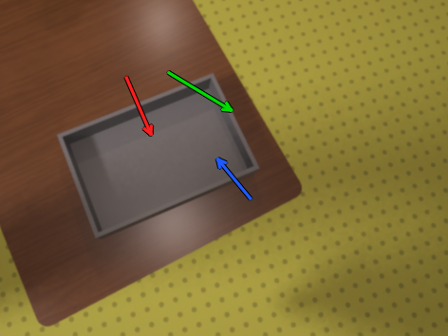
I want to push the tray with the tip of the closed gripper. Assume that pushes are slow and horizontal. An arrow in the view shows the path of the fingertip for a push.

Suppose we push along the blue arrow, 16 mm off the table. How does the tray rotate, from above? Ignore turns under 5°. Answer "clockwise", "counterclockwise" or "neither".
counterclockwise
